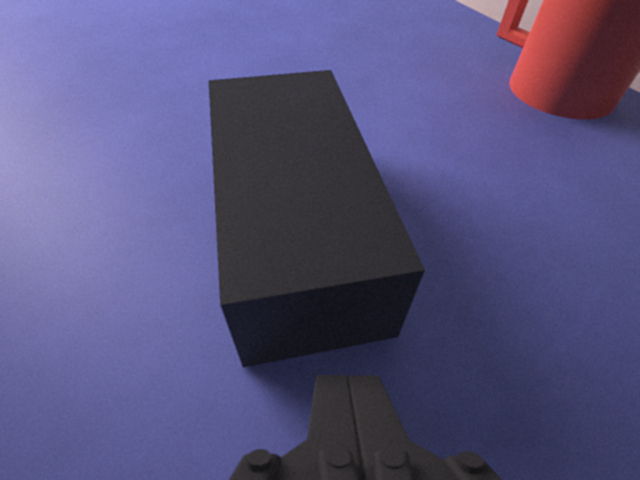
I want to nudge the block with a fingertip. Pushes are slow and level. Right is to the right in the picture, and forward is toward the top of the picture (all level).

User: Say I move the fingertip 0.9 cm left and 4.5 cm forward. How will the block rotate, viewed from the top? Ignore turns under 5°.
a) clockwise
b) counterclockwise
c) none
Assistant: c

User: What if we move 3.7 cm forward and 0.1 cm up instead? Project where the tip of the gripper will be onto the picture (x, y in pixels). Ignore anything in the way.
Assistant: [342, 293]

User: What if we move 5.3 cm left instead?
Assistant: [166, 398]

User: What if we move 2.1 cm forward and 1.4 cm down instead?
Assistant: [341, 353]

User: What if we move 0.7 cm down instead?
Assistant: [345, 408]

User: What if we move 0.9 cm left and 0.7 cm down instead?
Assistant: [316, 407]
